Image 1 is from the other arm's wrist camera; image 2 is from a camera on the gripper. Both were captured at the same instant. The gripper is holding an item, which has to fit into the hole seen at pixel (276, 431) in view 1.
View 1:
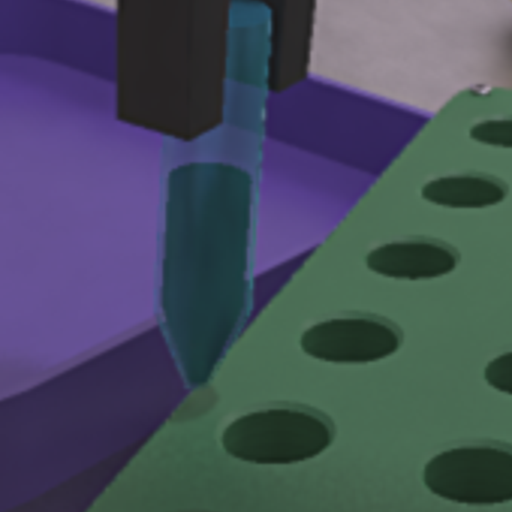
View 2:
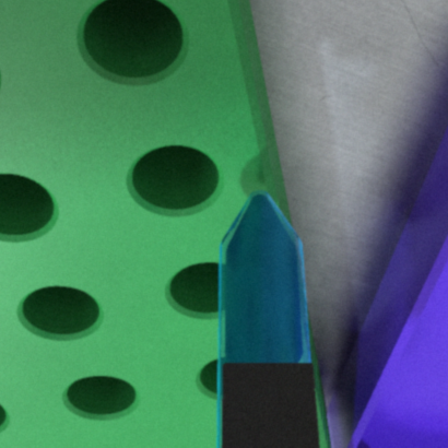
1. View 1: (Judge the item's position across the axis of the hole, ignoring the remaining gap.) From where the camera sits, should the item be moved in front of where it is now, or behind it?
in front

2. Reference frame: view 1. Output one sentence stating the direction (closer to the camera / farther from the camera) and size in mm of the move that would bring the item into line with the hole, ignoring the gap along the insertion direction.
Move it 9 mm closer to the camera.

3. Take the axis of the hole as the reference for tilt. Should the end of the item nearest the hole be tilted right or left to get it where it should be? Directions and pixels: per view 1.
right

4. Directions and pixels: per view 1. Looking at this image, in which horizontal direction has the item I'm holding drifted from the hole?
To the left.

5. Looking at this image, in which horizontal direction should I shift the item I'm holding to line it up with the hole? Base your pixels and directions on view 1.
To the right.
